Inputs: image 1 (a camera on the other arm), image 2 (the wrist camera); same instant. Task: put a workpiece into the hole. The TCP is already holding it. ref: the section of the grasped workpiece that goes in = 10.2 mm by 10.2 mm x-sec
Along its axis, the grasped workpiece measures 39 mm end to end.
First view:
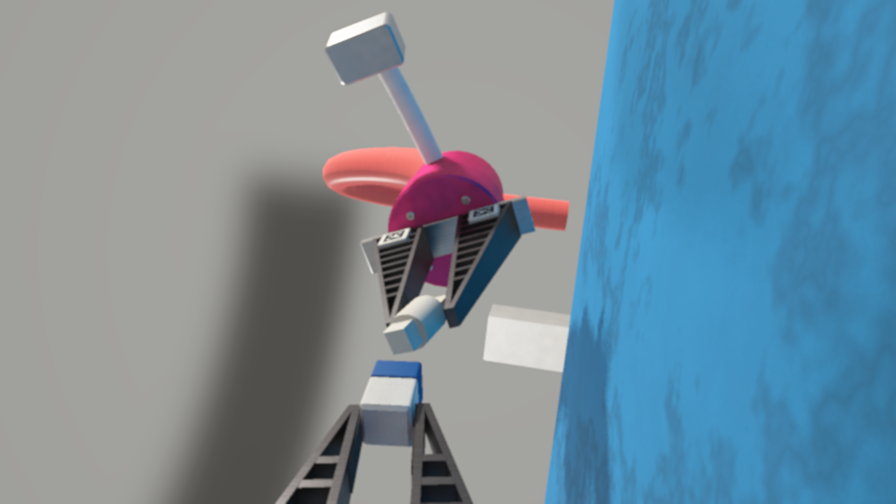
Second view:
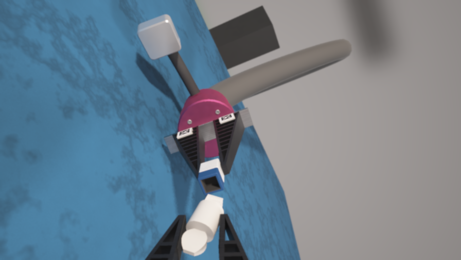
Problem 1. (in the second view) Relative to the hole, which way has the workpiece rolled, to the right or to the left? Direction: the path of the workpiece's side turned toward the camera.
right

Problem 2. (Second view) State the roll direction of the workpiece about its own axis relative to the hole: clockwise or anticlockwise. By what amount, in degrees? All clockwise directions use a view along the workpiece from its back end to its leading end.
clockwise, 24°

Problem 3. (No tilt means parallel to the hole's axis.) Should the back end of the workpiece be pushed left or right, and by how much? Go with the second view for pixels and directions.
Right, 17°

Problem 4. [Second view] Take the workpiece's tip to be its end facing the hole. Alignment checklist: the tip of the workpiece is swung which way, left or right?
right

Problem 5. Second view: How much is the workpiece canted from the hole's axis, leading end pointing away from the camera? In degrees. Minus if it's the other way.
-9

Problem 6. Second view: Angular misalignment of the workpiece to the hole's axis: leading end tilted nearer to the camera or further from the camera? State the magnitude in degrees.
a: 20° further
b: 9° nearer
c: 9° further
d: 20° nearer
b

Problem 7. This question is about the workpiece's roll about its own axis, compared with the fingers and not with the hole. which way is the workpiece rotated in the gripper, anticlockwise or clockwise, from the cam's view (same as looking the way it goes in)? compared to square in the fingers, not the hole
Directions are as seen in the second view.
clockwise

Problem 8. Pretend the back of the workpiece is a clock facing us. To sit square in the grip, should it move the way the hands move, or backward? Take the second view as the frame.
It should move backward, 6°.

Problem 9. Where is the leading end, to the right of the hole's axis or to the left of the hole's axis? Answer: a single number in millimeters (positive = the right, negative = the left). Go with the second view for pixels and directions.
4

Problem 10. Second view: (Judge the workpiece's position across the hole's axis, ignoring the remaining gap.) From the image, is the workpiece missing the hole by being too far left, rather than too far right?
No

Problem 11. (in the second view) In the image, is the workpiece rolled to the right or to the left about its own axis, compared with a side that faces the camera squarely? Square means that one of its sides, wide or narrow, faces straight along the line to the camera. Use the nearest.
left

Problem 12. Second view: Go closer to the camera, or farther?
Farther.
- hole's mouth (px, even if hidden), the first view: (400, 379)
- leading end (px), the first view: (398, 342)
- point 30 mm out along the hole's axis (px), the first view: (413, 333)
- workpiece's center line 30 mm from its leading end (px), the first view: (433, 307)
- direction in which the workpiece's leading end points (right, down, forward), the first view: [-0.42, 0.34, -0.84]
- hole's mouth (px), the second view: (210, 184)
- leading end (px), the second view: (215, 201)
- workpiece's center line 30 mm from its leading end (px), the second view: (196, 238)
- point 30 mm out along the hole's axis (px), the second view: (207, 211)
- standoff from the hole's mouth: 23 mm
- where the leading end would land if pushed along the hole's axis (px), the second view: (216, 182)
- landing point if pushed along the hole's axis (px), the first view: (386, 378)
